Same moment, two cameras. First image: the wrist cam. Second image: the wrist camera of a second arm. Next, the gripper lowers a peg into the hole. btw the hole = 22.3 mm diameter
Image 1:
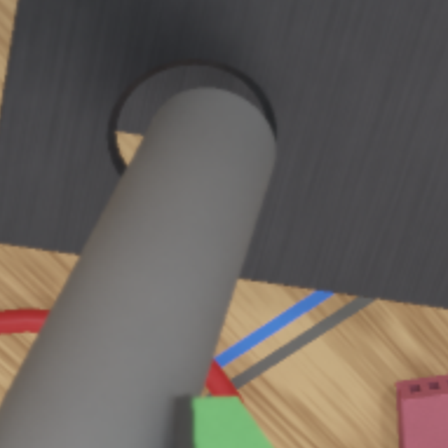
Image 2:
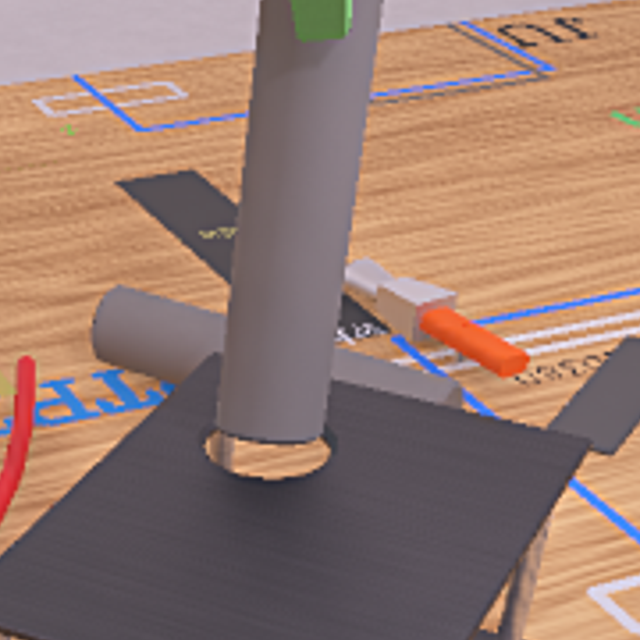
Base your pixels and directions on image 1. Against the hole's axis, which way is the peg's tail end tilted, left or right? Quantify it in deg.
left, 16°
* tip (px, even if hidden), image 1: [213, 143]
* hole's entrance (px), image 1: [192, 136]
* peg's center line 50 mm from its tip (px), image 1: [122, 359]
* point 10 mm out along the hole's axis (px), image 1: [196, 169]
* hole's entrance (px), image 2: [267, 441]
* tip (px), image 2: [268, 434]
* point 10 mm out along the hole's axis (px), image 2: [272, 388]
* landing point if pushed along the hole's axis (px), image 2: [266, 449]
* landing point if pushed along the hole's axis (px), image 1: [211, 133]
